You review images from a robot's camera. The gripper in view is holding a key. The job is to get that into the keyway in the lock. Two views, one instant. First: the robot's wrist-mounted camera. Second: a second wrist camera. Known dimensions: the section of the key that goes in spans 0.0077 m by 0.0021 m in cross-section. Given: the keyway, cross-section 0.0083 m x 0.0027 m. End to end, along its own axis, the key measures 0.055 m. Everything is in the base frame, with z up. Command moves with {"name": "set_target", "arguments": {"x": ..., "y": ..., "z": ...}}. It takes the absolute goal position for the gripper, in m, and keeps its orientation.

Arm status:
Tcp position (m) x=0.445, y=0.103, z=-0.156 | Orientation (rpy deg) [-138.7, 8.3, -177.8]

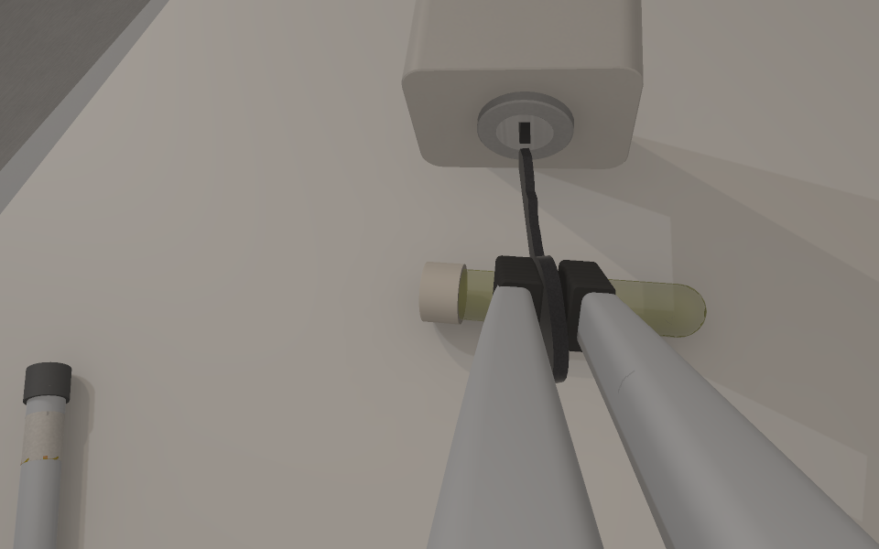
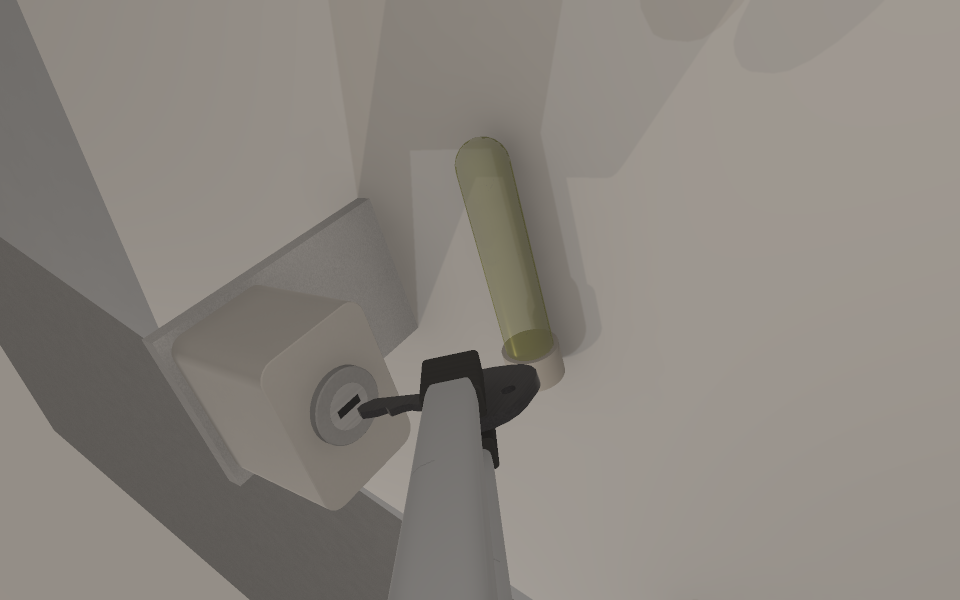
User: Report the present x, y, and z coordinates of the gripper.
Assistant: x=0.445, y=0.103, z=-0.156
